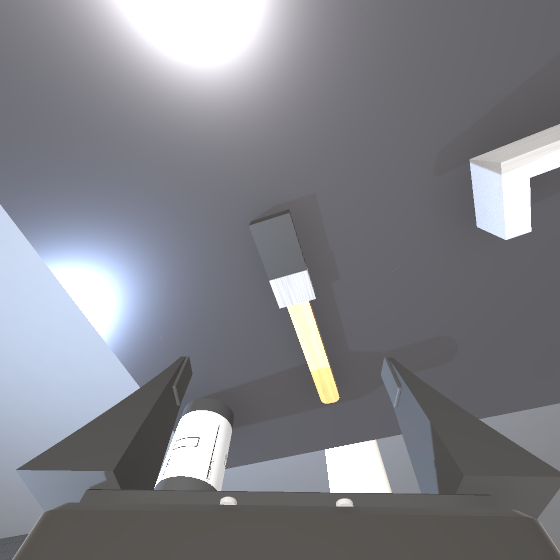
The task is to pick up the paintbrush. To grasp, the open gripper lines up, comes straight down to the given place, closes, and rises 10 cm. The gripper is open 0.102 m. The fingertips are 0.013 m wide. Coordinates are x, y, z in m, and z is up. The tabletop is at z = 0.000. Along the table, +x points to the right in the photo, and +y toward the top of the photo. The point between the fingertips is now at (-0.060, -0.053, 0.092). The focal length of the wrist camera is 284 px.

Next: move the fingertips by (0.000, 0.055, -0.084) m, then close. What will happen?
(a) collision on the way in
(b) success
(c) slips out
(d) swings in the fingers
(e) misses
b

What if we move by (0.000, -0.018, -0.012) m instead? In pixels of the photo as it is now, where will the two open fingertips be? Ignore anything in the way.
(201, 373) and (371, 373)

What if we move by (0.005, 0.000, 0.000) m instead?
(200, 365) and (391, 365)

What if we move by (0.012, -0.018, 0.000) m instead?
(215, 389) and (398, 390)

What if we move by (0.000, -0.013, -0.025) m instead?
(205, 352) and (367, 353)

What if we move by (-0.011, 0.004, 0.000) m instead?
(169, 358) and (362, 359)

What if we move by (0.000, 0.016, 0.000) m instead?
(186, 341) and (387, 341)

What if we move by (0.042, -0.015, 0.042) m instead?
(263, 463) and (506, 465)

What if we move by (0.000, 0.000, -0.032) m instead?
(206, 329) and (366, 329)
